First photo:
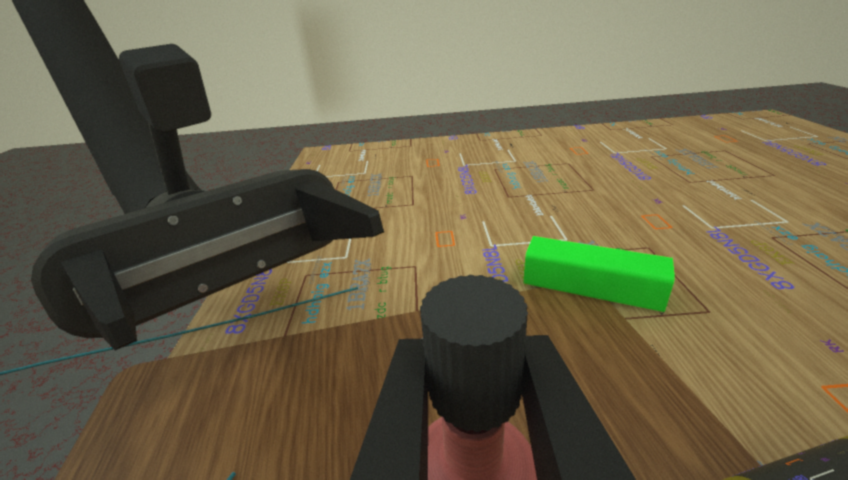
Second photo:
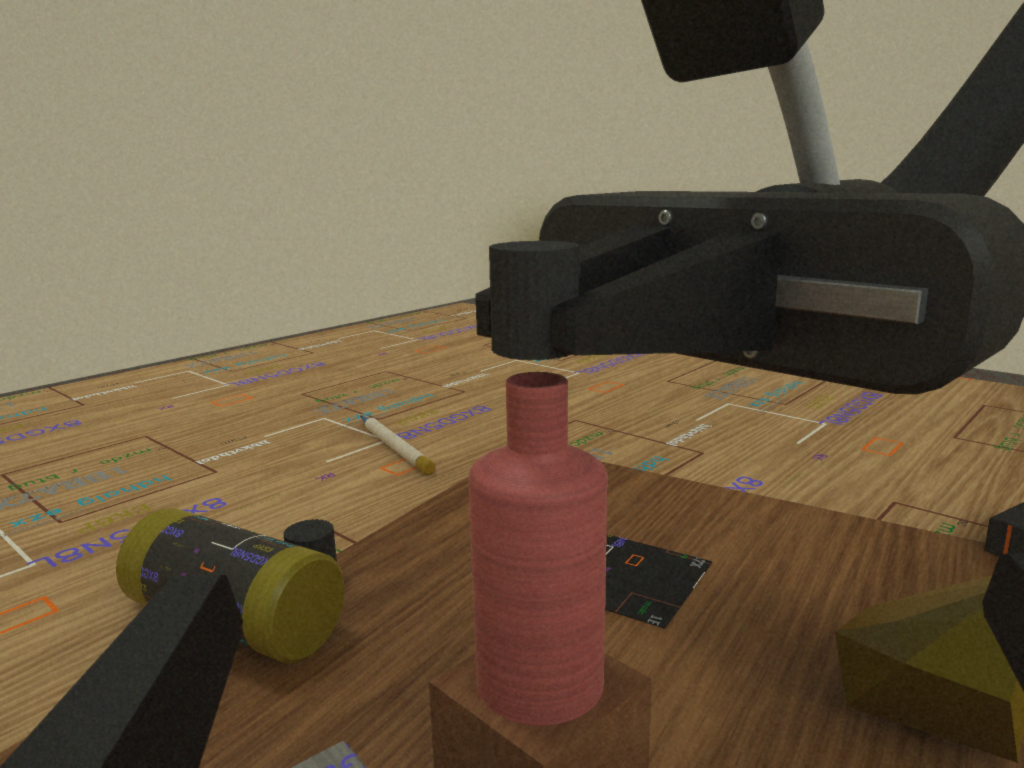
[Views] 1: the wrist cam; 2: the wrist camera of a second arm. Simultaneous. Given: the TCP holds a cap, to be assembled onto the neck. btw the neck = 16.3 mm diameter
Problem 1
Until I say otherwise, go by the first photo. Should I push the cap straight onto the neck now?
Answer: Yes. It's lined up and straight, so guide it straight on.
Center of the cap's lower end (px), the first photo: [474, 389]
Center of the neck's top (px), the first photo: [472, 410]
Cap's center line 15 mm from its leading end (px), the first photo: [473, 345]
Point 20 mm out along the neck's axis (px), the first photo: [472, 355]
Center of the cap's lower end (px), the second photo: [535, 349]
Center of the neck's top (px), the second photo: [536, 379]
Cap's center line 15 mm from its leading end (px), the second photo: [534, 291]
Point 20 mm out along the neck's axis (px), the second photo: [535, 304]
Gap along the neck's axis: 8.1 mm
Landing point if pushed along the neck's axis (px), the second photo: [535, 379]
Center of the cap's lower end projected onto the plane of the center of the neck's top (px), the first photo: [474, 410]
